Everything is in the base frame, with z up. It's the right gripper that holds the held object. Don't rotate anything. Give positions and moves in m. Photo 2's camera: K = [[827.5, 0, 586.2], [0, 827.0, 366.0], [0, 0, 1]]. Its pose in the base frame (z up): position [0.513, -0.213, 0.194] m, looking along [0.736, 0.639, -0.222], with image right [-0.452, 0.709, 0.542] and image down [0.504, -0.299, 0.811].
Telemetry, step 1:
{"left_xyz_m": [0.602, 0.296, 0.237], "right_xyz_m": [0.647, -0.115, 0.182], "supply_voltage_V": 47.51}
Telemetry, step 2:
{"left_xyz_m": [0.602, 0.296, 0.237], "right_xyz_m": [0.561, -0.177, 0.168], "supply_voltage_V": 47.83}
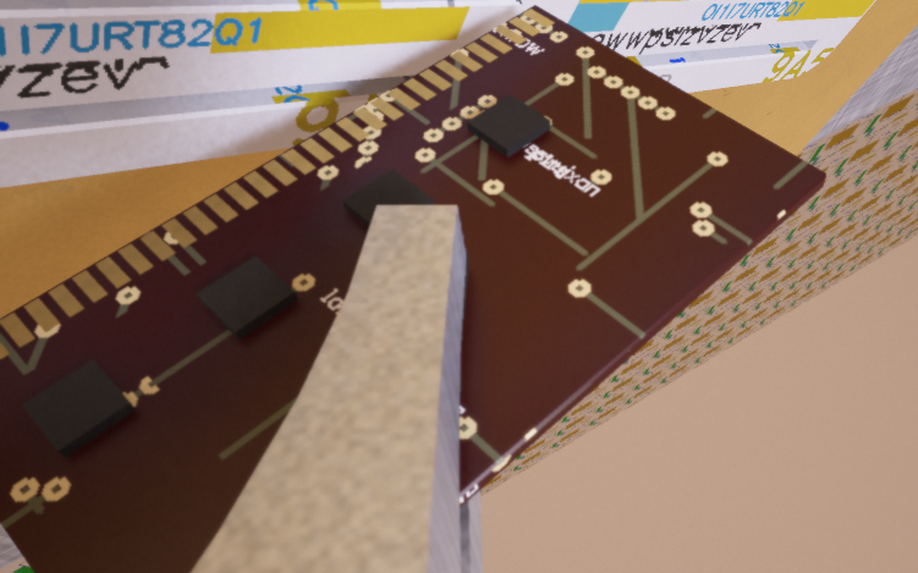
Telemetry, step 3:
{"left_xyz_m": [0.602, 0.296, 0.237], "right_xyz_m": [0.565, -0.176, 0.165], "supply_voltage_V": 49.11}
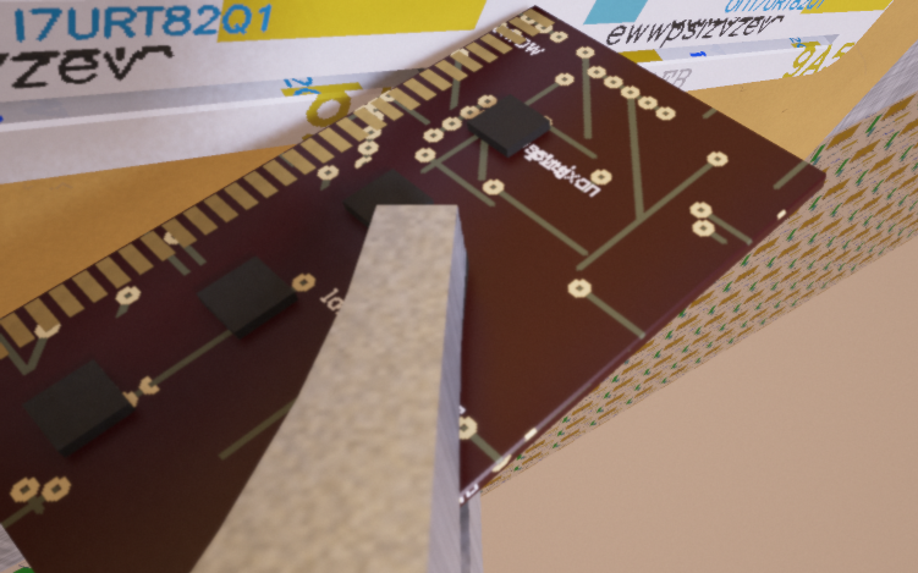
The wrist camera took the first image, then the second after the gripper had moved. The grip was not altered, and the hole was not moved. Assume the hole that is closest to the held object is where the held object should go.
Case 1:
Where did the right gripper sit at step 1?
[0.647, -0.115, 0.182]
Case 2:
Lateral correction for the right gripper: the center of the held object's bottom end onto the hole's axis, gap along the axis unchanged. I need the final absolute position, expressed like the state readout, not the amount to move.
[0.565, -0.177, 0.165]
